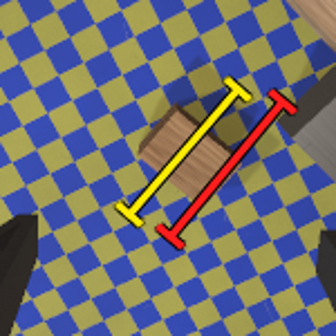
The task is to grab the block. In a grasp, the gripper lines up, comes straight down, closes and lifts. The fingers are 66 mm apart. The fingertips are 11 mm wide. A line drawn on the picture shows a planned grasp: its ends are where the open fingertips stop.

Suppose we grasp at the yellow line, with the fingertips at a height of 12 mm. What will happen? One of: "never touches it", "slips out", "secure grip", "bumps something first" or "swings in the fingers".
secure grip
